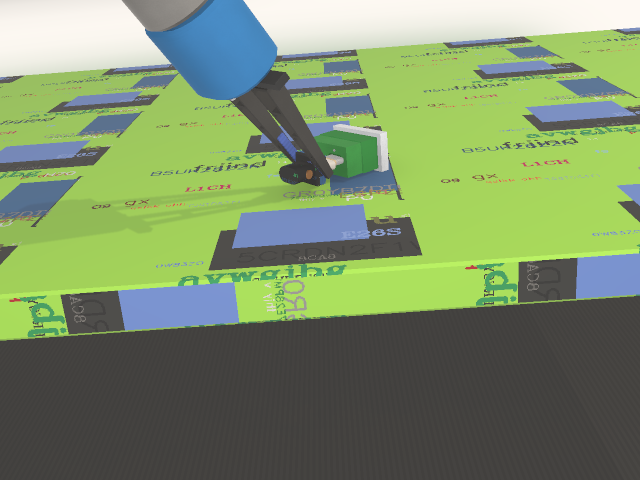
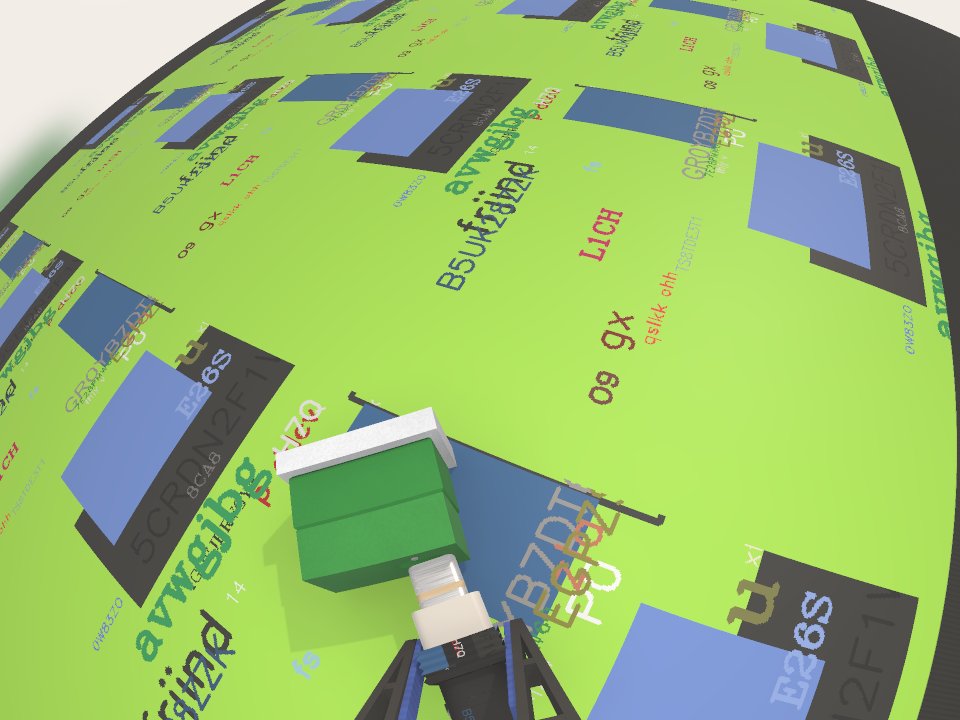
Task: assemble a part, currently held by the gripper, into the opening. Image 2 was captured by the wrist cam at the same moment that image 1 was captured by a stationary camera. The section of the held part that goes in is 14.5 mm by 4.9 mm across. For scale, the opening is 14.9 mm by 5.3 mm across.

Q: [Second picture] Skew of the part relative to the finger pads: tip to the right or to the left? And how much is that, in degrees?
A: Left, 9 degrees
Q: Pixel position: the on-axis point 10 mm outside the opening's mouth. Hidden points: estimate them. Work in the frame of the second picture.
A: (427, 593)
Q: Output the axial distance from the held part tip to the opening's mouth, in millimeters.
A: 0.8 mm
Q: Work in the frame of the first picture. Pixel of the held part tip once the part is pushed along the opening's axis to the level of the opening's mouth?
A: (337, 158)
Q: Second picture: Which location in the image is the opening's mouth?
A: (419, 561)
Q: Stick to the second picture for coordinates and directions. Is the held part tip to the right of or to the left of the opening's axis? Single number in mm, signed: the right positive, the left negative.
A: 3.2
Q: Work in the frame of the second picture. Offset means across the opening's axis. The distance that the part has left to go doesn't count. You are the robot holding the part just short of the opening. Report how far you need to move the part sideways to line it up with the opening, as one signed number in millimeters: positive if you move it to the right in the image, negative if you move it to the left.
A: -3.2 mm
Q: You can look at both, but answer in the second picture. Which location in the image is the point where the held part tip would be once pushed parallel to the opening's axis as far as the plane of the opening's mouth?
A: (430, 559)
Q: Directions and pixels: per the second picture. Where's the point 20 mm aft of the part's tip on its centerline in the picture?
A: (453, 624)
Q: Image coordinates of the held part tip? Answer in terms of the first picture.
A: (336, 158)
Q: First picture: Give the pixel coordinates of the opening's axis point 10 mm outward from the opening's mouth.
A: (325, 160)
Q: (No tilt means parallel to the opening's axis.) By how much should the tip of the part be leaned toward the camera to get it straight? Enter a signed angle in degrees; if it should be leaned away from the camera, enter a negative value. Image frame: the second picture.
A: 3°
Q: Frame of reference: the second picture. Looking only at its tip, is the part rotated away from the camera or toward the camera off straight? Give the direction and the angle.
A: Away from the camera, 3°
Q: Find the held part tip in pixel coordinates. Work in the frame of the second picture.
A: (430, 562)
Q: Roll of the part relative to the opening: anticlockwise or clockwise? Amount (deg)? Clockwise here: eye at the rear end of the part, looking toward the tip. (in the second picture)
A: Clockwise, 6 degrees
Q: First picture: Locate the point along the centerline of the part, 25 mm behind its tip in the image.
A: (315, 166)
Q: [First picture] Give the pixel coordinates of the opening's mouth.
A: (334, 157)
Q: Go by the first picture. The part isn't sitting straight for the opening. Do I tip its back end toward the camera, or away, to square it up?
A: Away
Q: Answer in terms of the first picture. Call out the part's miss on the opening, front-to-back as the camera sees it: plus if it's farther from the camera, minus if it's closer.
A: -2.8 mm
